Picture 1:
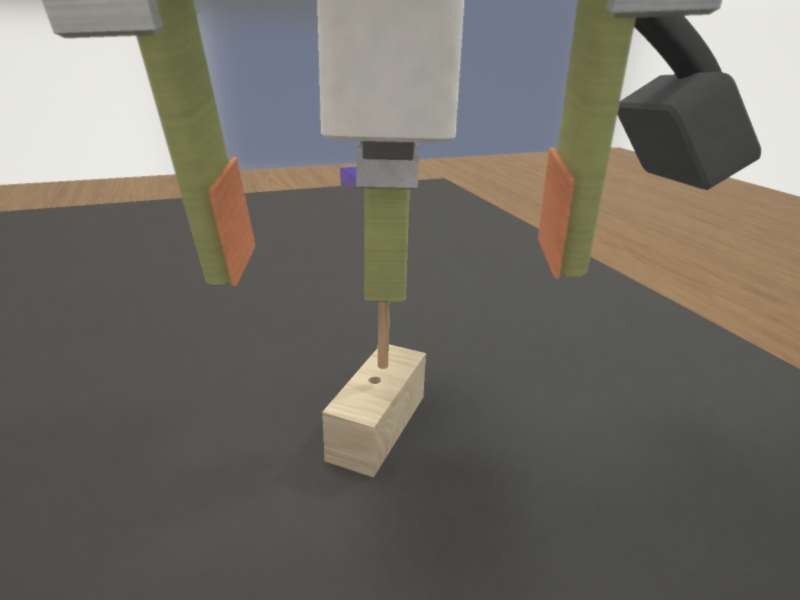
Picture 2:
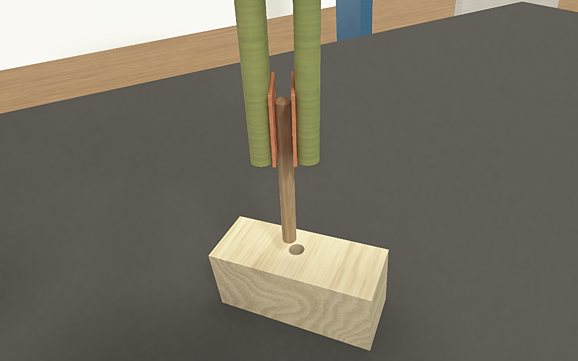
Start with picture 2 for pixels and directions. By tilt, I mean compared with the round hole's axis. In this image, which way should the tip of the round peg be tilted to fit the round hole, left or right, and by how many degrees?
Right, 4 degrees

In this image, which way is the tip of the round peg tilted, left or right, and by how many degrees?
Left, 4 degrees

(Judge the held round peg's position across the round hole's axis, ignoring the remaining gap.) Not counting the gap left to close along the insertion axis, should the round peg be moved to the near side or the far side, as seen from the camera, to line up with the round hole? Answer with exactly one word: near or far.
far

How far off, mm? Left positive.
2.1 mm

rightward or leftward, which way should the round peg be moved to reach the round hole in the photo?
rightward

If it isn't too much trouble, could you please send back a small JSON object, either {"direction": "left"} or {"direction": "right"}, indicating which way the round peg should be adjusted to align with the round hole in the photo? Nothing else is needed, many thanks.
{"direction": "right"}
